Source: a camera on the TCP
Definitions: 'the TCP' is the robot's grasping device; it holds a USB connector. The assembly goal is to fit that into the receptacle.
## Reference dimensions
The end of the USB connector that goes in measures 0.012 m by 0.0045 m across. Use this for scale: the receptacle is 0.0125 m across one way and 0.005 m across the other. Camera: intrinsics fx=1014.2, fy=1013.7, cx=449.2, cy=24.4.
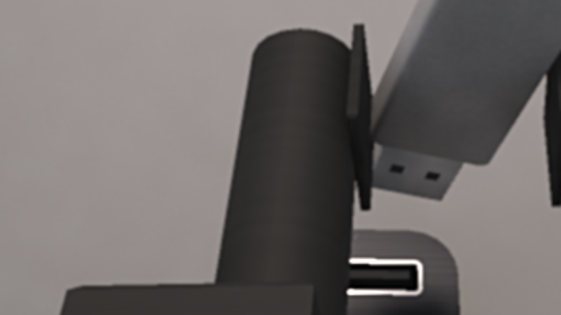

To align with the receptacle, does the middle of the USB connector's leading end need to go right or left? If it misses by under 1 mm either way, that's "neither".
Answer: left
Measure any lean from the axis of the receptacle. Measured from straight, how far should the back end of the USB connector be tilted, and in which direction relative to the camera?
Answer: 2°, toward the camera
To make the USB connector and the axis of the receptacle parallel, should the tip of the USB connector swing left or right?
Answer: right
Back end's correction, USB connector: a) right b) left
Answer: b
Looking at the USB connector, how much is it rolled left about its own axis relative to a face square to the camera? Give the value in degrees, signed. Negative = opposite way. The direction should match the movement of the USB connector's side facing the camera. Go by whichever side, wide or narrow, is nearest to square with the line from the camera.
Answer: -22
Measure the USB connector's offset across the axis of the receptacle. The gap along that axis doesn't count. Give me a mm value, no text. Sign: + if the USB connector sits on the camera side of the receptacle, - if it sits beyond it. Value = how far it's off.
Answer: -3
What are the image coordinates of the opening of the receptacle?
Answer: (379,276)
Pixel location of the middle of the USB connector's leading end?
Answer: (402,182)
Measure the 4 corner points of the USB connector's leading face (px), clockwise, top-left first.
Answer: (364,161), (441,177), (441,202), (362,187)
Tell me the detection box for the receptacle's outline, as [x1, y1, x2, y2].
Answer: [339, 262, 419, 291]
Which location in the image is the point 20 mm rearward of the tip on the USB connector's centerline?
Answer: (448,98)
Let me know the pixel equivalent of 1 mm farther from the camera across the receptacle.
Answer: 5.6
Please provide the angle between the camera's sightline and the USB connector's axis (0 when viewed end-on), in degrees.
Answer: 39
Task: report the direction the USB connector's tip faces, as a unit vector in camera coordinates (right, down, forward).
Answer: [-0.34, 0.66, 0.67]
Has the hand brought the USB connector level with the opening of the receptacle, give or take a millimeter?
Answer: no
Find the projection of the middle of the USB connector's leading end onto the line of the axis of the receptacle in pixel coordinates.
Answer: (387,200)
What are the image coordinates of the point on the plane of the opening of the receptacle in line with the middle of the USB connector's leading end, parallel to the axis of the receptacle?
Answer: (393,259)
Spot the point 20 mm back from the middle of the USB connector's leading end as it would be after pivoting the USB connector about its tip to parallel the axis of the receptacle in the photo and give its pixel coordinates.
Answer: (413,94)
